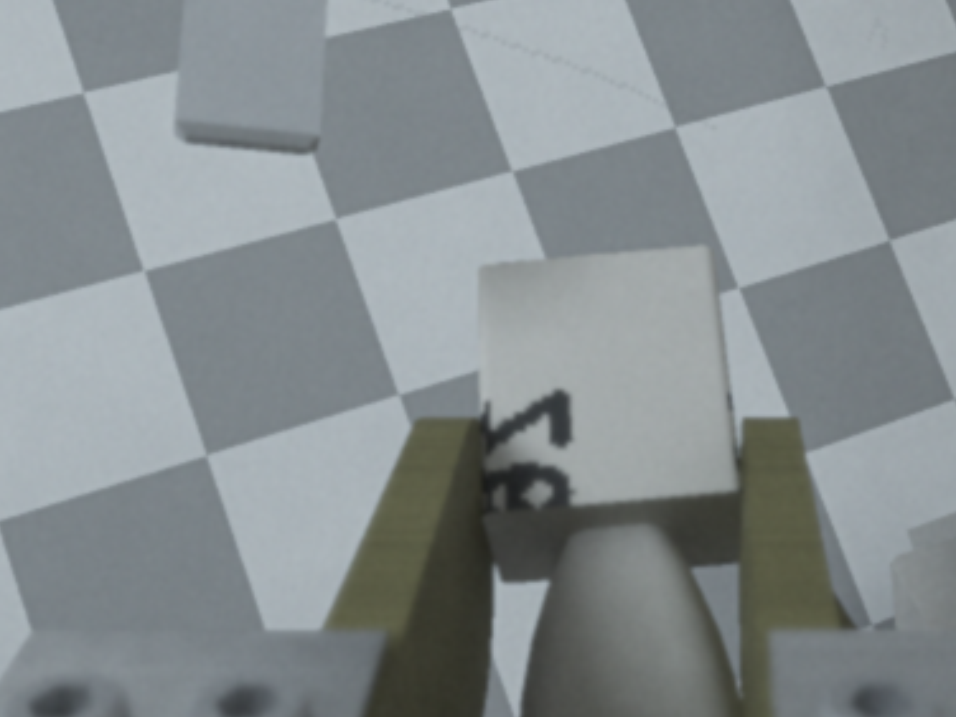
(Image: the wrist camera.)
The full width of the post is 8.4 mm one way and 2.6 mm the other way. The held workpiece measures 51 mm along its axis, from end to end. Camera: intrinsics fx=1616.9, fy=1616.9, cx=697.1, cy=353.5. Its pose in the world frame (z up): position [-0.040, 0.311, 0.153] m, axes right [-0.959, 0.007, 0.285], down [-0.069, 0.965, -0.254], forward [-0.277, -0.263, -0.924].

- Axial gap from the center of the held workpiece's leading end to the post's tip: 2.8 mm
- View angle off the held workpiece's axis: 55.4 degrees

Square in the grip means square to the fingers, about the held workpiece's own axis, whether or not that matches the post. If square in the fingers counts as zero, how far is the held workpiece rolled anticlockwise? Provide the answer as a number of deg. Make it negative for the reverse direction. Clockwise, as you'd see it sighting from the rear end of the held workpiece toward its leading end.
0.8
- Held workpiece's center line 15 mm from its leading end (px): (613, 478)

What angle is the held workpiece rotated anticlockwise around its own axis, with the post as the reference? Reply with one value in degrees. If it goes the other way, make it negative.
16.6

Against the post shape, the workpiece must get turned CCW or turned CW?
CW

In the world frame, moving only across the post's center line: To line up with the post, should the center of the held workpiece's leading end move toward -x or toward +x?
+x
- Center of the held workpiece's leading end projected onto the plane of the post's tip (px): (600, 260)
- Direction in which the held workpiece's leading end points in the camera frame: [-0.09, -0.84, 0.53]
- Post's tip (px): (246, 145)

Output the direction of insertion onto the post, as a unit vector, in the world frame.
[0.00, -1.00, 0.00]

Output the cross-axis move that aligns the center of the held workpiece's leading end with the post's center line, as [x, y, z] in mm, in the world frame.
[25.4, 0.0, 15.3]

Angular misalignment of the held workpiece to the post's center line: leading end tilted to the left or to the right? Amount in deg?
2.1 degrees left

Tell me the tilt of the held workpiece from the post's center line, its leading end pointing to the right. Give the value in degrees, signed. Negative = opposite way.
-2.1

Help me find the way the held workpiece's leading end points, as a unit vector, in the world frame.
[0.00, -0.95, -0.31]
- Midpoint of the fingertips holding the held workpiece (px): (616, 504)
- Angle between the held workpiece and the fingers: 34.2 degrees

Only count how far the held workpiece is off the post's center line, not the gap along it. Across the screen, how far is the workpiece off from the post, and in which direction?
23.3 mm to the right

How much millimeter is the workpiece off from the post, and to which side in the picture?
23.3 mm to the right

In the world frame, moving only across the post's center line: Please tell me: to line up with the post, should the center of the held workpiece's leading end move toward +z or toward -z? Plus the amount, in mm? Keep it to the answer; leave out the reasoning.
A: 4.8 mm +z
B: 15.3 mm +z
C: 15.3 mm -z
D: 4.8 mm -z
B
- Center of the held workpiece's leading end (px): (600, 296)

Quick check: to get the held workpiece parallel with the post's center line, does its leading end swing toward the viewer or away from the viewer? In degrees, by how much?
17.7 degrees toward
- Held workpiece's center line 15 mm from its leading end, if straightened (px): (598, 500)

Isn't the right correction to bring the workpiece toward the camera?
Yes

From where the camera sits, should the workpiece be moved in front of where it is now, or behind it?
in front
